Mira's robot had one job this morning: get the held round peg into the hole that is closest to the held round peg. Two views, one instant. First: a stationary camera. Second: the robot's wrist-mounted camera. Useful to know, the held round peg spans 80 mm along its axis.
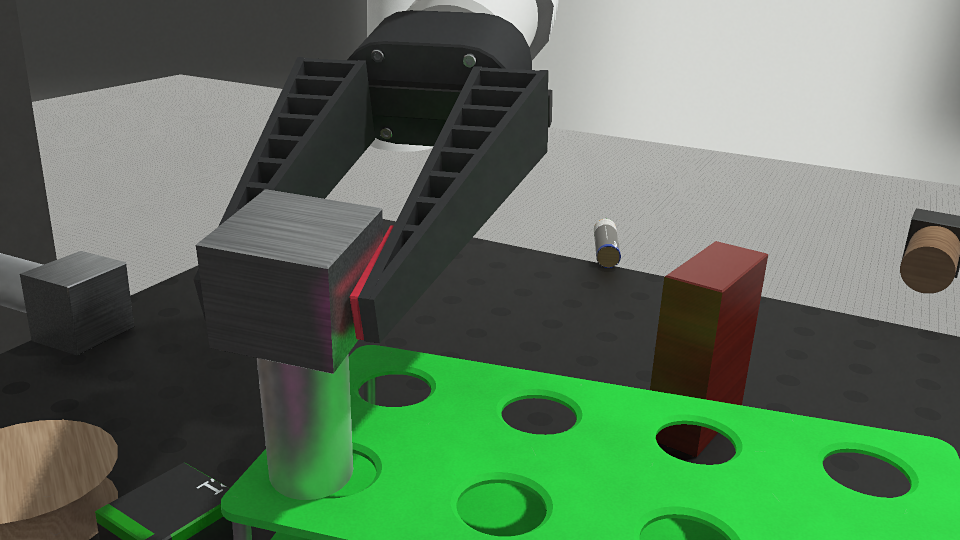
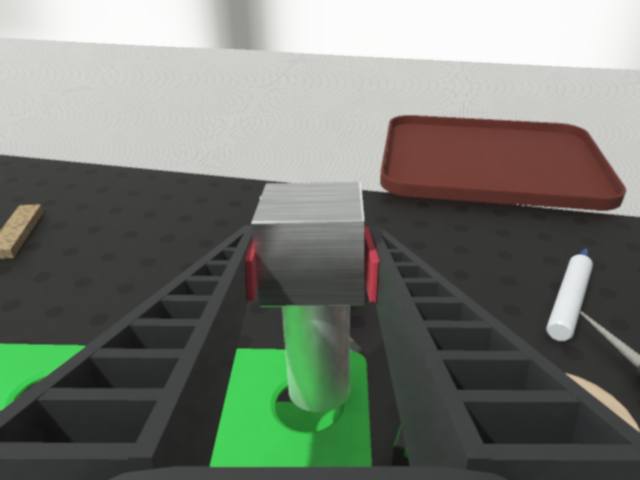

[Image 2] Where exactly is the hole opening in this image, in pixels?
(307, 402)
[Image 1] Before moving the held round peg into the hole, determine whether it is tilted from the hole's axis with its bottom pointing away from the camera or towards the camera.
away
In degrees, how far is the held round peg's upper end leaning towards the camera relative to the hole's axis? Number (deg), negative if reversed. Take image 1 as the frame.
7
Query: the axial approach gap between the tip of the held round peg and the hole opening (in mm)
1.6 mm
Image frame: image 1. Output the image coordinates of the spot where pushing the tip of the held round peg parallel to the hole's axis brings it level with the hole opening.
(311, 474)
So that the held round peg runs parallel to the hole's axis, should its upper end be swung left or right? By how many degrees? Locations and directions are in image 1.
right, 1°
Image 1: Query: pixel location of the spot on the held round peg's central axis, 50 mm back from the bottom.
(300, 326)
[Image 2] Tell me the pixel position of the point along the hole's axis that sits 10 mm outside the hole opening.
(307, 384)
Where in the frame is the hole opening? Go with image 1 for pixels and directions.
(333, 468)
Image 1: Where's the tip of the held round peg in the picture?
(311, 470)
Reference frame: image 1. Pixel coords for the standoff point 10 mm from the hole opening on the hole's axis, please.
(332, 439)
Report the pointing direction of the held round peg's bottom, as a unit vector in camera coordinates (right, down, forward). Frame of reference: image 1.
[-0.04, 0.87, 0.49]
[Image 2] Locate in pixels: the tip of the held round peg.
(319, 389)
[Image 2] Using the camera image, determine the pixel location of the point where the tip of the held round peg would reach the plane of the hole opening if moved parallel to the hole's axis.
(319, 392)
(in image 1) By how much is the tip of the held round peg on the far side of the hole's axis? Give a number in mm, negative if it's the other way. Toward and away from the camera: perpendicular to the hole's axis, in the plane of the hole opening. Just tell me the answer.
-2.4
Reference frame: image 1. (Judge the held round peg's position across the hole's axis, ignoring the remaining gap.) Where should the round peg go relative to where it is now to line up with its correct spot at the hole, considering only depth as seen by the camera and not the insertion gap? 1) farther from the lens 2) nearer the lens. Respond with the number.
1
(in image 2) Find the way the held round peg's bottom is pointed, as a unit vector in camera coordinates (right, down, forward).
[0.04, 0.89, 0.45]
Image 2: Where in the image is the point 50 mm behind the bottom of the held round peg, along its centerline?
(314, 279)
